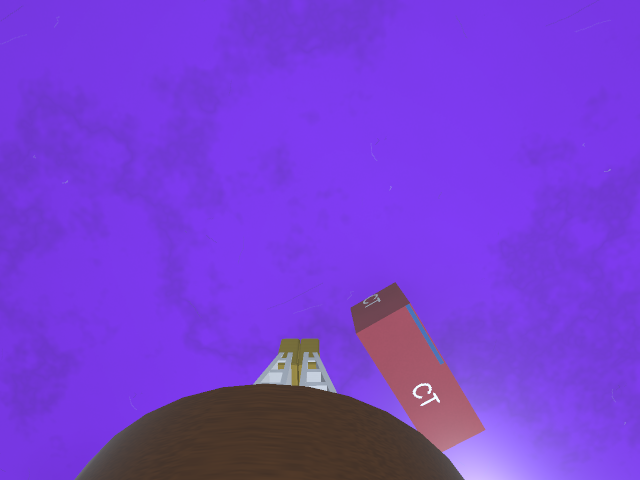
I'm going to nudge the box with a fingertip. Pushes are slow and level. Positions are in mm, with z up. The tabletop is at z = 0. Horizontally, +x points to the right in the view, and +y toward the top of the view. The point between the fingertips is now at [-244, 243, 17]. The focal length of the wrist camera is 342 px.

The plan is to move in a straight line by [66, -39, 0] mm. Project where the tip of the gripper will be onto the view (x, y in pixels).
[447, 434]

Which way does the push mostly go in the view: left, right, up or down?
right

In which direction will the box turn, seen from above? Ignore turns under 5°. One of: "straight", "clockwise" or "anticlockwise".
anticlockwise
